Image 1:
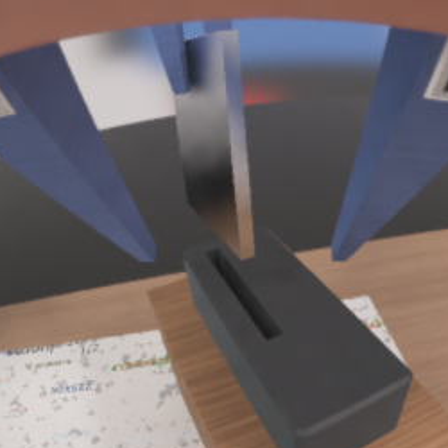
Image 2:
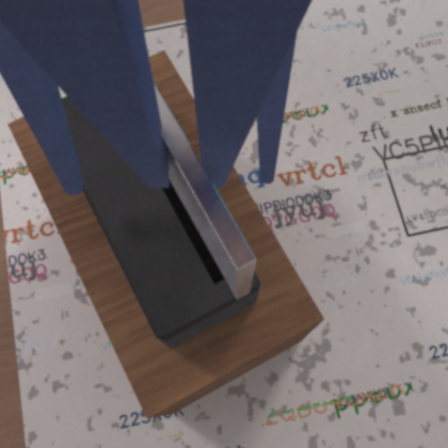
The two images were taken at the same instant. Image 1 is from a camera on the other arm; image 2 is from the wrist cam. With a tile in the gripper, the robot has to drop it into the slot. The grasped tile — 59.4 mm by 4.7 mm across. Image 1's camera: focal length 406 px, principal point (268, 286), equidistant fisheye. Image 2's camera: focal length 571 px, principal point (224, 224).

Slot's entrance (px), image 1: (238, 287)
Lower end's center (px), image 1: (216, 225)
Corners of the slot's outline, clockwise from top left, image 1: (204, 252), (218, 248), (283, 333), (266, 340)
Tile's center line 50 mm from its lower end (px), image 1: (200, 93)
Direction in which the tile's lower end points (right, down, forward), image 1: [0.05, 0.83, 0.55]
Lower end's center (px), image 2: (199, 219)
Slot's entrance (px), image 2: (183, 210)
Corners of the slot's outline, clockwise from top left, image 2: (141, 149), (155, 142), (230, 276), (214, 284)
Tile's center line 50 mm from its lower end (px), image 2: (187, 174)
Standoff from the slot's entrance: 22 mm
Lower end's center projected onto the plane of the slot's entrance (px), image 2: (203, 237)
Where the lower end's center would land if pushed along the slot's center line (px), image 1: (222, 272)
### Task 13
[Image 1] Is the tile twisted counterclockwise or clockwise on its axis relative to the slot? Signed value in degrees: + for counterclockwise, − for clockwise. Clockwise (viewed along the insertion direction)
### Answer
1
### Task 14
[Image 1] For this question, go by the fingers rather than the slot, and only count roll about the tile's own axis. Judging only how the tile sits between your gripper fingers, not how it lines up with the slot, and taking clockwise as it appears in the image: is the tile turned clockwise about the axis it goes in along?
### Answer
No
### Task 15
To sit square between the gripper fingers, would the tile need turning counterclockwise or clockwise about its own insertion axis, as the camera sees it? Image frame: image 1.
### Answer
Clockwise
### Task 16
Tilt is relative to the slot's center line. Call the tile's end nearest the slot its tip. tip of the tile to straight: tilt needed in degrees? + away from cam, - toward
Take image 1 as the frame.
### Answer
+5°
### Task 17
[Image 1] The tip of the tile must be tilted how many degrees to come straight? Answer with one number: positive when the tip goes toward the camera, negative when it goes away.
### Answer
-5°
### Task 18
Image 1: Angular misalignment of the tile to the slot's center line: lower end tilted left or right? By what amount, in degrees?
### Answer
Left, 1 degree
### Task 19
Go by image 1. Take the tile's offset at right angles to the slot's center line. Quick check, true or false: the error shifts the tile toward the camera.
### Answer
False
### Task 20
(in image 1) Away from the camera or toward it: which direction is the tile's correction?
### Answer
Toward the camera.
